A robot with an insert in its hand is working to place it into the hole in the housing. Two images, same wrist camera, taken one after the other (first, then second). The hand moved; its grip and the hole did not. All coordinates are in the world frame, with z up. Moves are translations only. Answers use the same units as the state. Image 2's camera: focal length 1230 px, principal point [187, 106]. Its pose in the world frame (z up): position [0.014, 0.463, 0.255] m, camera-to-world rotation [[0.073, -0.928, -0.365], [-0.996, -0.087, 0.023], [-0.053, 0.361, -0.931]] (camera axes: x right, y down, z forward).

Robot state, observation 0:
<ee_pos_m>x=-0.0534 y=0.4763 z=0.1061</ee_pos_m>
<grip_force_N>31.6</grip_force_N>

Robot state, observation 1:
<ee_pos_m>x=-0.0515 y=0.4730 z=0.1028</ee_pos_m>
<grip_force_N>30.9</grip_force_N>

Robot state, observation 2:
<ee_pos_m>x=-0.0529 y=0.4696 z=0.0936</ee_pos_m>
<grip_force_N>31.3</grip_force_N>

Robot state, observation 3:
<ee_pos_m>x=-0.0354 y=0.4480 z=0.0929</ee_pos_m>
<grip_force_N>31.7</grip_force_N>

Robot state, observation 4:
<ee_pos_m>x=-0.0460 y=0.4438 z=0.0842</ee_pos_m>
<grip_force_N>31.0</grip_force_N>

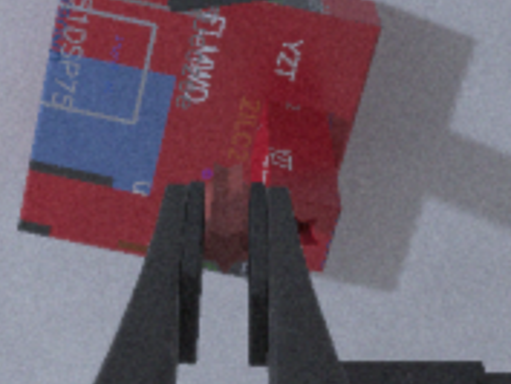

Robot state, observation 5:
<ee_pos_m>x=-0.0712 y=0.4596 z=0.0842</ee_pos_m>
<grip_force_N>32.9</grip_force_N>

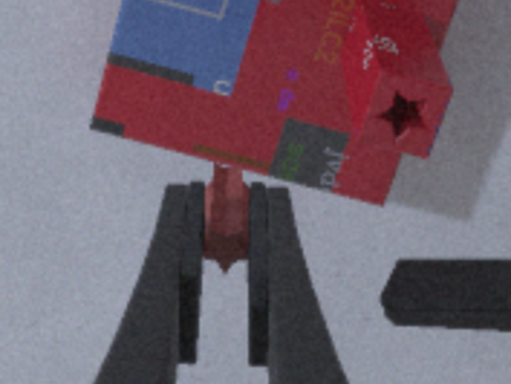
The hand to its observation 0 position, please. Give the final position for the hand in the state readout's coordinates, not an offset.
x=-0.0534 y=0.4763 z=0.1061

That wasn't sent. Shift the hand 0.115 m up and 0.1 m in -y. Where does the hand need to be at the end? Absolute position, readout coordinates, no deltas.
x=-0.0712 y=0.3596 z=0.1992
